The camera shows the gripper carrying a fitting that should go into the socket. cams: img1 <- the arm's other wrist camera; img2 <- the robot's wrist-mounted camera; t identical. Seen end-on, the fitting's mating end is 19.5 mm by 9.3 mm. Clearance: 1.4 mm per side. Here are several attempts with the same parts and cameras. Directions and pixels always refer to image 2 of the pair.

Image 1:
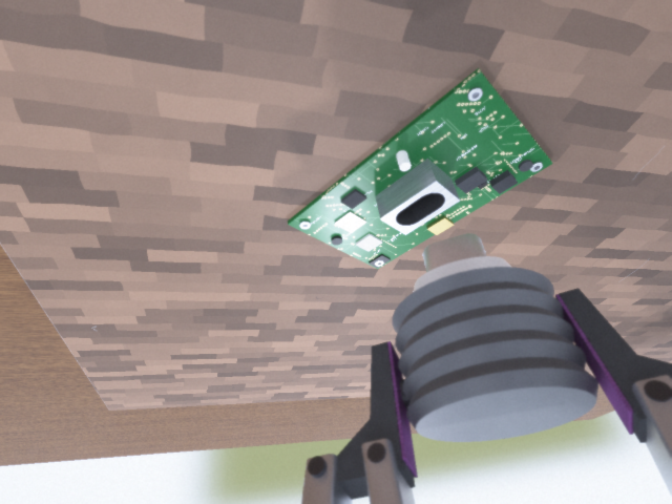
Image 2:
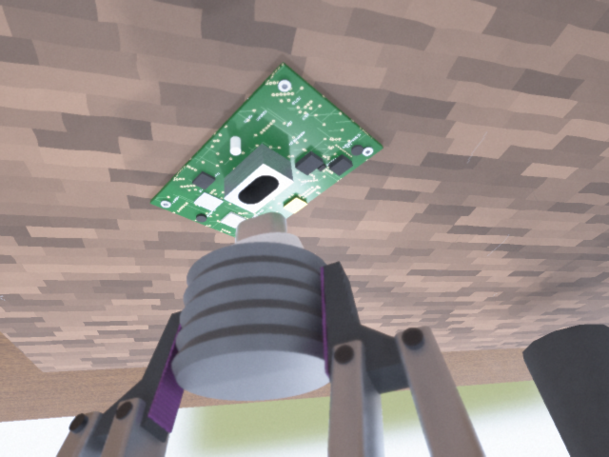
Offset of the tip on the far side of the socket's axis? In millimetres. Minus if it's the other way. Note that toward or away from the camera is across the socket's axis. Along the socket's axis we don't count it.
-14.6

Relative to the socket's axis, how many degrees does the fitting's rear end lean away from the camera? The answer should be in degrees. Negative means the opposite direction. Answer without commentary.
-3

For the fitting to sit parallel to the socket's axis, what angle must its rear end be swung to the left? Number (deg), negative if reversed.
-4

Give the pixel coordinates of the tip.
[261, 223]

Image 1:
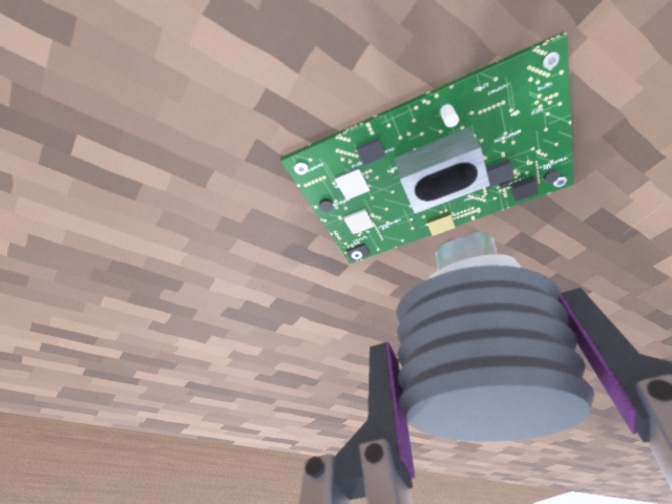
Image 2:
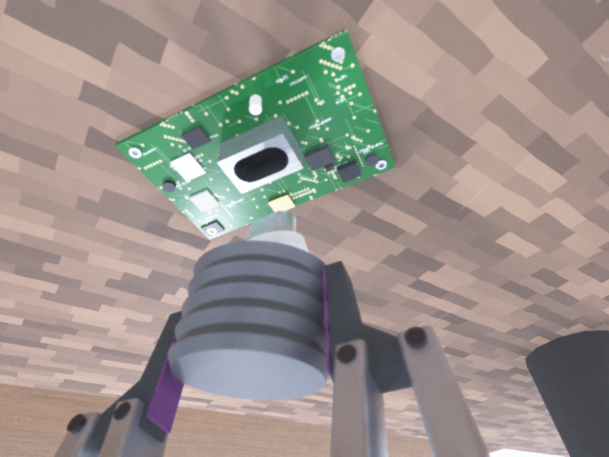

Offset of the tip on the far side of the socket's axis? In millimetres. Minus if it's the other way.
11.7

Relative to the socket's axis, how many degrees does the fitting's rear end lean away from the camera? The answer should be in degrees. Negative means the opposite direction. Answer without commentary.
5

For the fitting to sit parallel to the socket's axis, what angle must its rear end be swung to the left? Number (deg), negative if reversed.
-7

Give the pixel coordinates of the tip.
[272, 223]
